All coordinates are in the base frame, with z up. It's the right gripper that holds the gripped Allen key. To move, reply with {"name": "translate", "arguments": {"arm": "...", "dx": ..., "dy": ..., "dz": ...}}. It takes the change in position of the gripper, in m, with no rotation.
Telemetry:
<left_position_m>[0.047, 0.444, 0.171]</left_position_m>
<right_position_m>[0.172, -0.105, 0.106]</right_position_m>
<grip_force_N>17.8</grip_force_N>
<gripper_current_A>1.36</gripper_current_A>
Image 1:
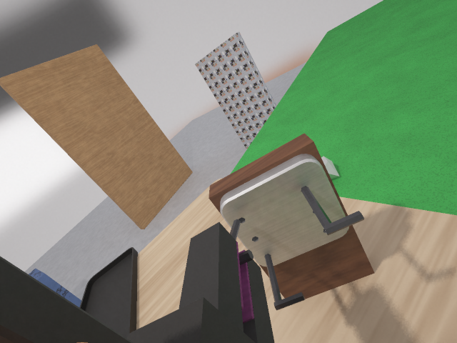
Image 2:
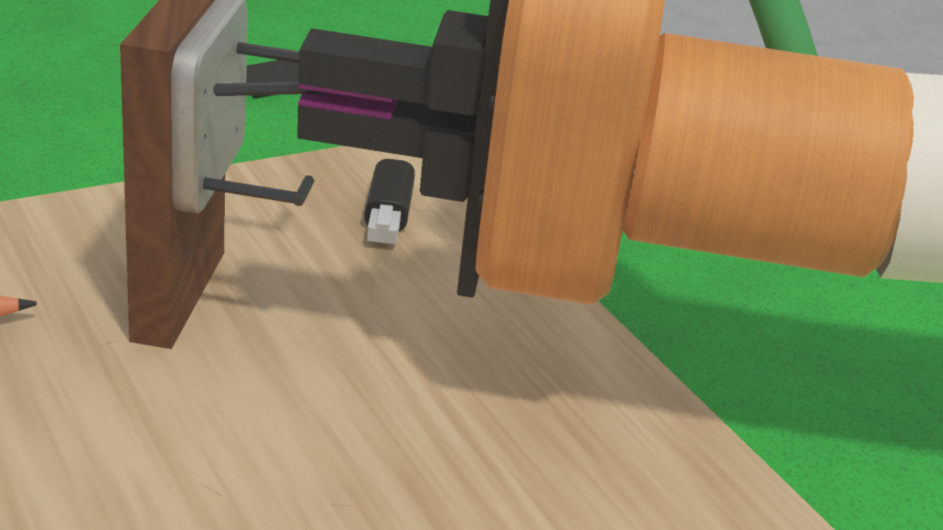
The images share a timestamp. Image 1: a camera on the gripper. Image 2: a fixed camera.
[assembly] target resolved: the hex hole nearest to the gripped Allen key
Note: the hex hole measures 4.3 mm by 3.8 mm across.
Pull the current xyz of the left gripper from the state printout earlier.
[0.047, 0.444, 0.171]
